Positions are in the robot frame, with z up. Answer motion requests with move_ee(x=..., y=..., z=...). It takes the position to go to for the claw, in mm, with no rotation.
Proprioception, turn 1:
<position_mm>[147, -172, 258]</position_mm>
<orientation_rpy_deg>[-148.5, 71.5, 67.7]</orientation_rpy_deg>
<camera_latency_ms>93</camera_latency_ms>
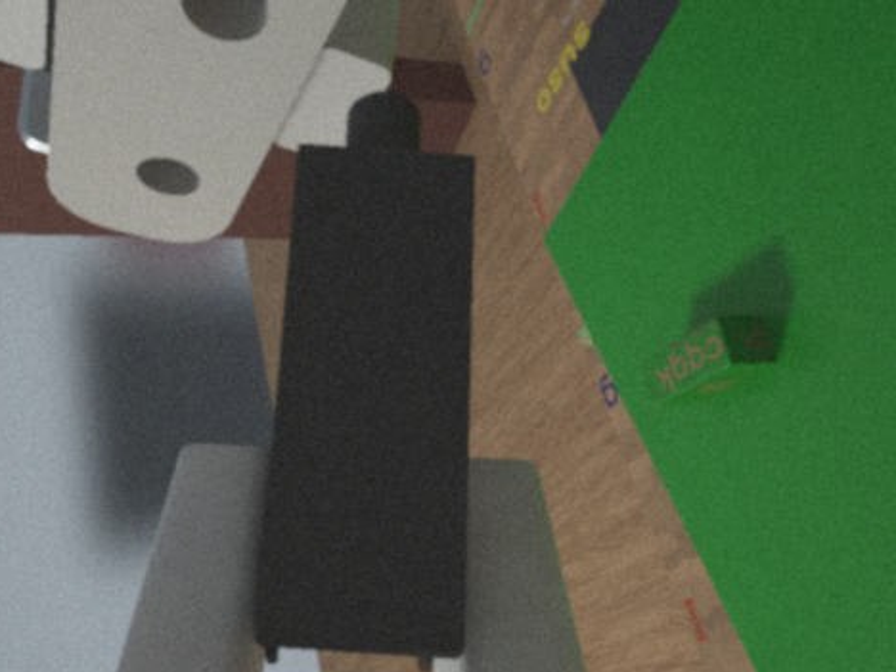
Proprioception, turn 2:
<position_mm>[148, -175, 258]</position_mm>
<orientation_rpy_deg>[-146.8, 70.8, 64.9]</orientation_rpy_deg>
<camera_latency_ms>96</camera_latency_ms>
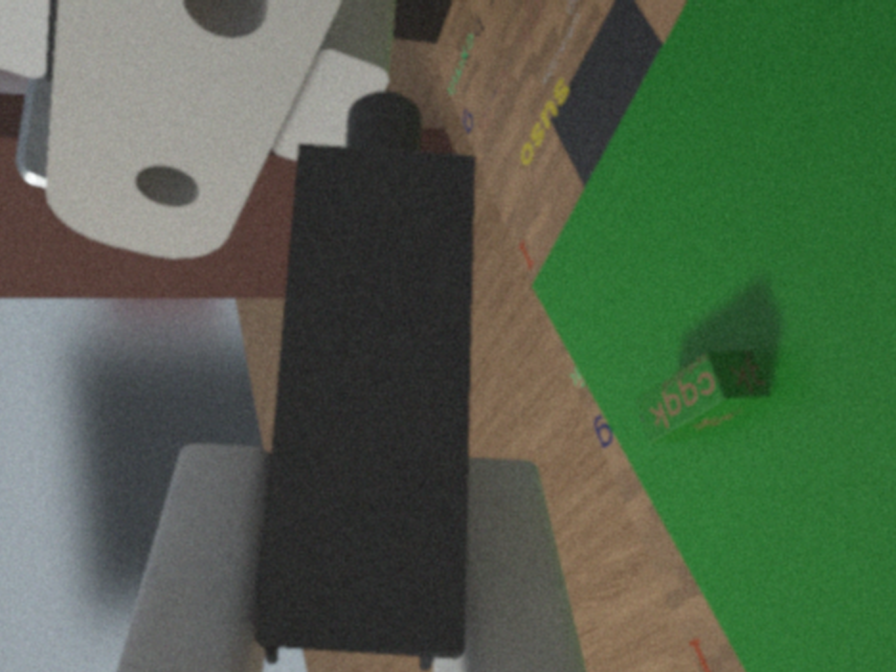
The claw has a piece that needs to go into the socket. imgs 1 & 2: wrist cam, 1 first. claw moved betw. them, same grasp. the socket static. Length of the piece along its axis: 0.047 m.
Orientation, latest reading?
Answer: [-146.8, 70.8, 64.9]
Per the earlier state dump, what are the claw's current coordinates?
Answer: [148, -175, 258]
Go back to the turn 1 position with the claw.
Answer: move_ee(x=147, y=-172, z=258)
